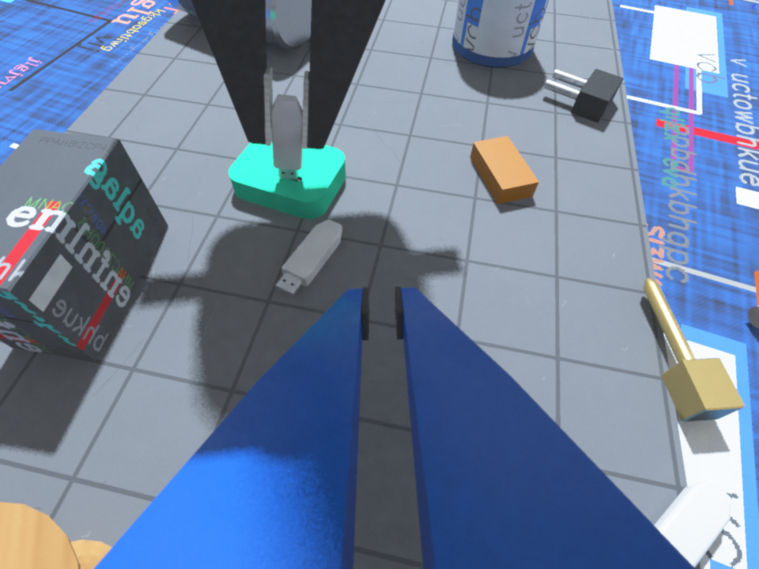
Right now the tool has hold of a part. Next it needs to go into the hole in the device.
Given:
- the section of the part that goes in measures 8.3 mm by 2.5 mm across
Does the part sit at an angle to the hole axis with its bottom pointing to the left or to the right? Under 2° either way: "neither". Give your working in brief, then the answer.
Bottom at (288, 177)
30 mm back along its center line: (287, 116)
If it were straight, that would be at (276, 117)
The difference has a component of 10.8 px to the right
At about 2.66 px/mm, that's 10.8 / 2.66 = 4.1 mm
Its back end leans asin(4.1 / 30) = 8° that way, so its bottom points to the left
Answer: left

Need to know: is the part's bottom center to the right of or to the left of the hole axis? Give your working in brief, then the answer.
Bottom at (288, 177), hole at (292, 177)
Gap along the axis ≈ 0.7 mm
Pushed straight in, it lands at (288, 178)
Its miss has a component of 4.5 px to the left
Scale that way ≈ 2.32 px/mm
Offset = 4.5 / 2.32 = 1.9 mm
Answer: left

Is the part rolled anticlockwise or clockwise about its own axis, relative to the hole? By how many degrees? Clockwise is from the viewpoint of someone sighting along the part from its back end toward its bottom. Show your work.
Across its bottom, its midline runs from (278, 176) to (297, 177)
Matched to the hole, that would run from (279, 173) to (296, 180)
So it's rolled about 24° anticlockwise
Answer: 24° anticlockwise

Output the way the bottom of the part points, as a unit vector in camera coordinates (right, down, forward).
[-0.15, 0.57, 0.81]

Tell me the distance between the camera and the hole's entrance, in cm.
20.5 cm

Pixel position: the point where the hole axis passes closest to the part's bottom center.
(292, 176)
